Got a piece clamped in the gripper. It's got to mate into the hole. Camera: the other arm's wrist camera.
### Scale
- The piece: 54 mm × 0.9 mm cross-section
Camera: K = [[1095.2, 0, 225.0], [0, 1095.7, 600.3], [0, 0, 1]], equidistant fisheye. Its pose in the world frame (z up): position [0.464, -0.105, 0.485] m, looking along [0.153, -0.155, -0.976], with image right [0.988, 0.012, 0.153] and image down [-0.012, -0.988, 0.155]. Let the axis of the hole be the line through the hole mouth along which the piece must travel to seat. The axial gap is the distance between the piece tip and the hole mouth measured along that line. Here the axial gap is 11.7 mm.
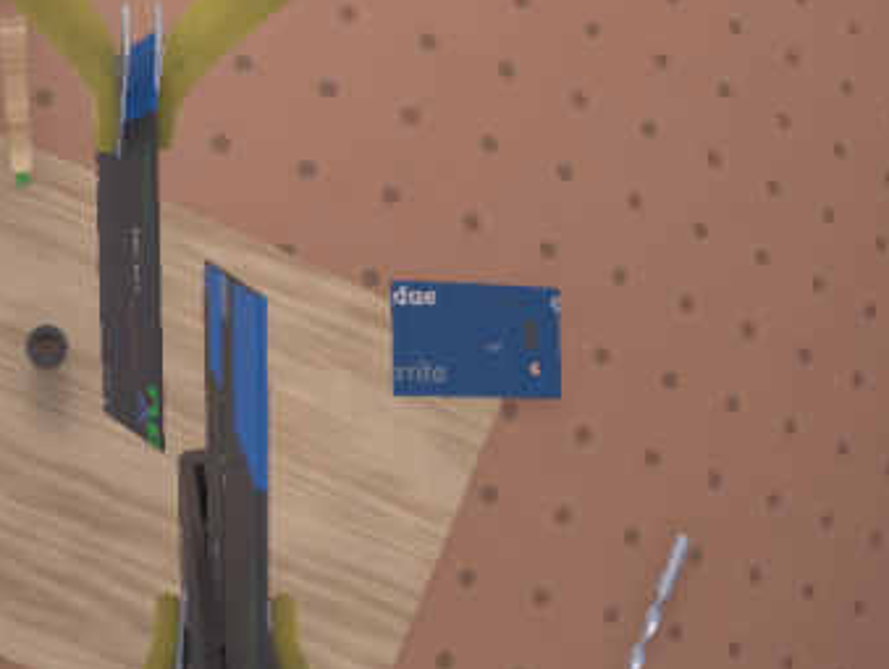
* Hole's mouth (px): (203, 489)
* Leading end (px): (131, 430)
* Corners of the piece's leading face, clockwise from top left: (104, 413), (108, 413), (163, 451), (158, 451)
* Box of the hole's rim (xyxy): [193, 463, 214, 522]
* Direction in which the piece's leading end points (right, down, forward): [0.01, 0.94, 0.33]
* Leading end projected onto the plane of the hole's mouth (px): (132, 480)
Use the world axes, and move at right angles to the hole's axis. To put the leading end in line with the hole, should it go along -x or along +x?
+x
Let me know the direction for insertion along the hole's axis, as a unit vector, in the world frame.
[0.05, -0.98, -0.18]
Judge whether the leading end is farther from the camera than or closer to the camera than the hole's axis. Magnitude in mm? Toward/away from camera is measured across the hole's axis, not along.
Hard to tell from this view: somewhere between 5 mm farther and 15 mm farther. A closer look or another angle would help.
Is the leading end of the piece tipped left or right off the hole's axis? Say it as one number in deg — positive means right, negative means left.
0
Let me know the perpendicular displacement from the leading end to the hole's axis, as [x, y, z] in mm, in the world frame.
[14.7, -1.5, 12.5]
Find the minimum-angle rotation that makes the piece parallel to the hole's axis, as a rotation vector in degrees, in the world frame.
[0, 0, 0]
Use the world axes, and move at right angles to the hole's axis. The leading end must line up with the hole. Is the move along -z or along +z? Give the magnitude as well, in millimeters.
+z, 12 mm
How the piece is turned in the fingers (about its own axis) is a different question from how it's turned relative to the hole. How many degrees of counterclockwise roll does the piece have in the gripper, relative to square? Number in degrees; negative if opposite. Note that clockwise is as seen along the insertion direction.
10
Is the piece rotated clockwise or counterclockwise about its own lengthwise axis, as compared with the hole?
Counterclockwise
